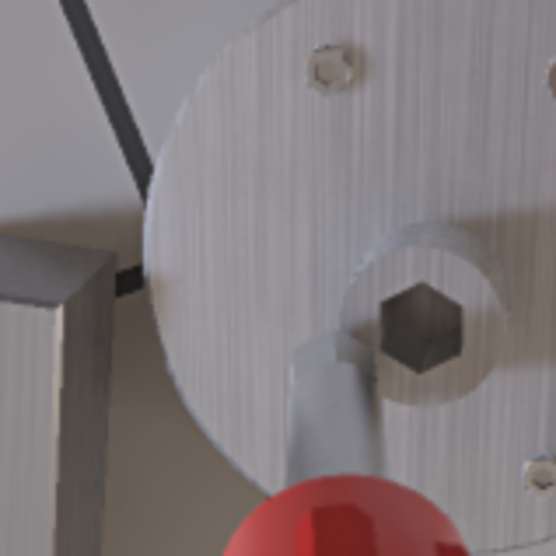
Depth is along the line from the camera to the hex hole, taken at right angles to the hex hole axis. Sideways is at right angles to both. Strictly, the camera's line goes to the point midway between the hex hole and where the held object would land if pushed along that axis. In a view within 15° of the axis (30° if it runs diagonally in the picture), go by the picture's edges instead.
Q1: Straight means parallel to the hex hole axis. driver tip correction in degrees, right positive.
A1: 9.7

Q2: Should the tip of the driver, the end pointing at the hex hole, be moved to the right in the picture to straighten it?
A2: Yes

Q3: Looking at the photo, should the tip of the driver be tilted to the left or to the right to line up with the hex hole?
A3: To the right.

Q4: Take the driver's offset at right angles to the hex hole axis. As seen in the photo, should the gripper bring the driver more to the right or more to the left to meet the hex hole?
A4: It should bring it more to the right.

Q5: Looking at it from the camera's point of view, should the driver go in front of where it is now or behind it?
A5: front

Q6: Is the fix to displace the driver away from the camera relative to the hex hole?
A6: No
